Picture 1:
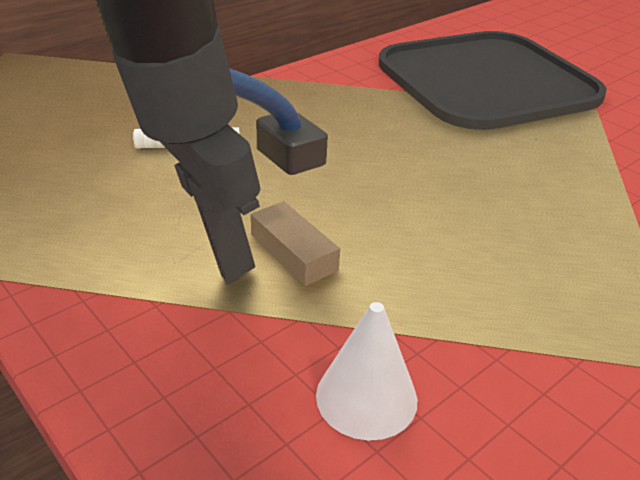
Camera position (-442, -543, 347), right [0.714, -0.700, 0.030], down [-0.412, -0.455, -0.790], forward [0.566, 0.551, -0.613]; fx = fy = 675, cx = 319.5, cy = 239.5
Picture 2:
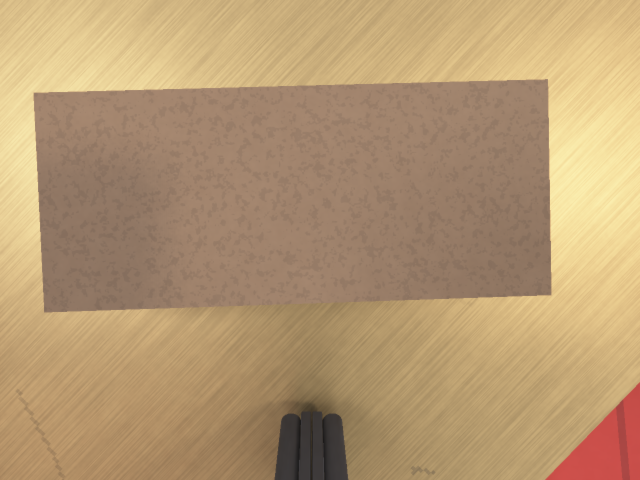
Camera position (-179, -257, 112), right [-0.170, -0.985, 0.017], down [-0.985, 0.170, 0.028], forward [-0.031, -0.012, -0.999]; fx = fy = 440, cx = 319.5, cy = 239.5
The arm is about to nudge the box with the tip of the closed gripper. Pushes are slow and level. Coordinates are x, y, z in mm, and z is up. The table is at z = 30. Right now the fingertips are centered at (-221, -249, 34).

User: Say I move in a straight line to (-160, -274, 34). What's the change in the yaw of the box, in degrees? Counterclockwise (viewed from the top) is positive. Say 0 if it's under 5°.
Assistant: 52

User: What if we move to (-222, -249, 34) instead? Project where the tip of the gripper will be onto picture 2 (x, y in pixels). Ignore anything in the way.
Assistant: (312, 475)
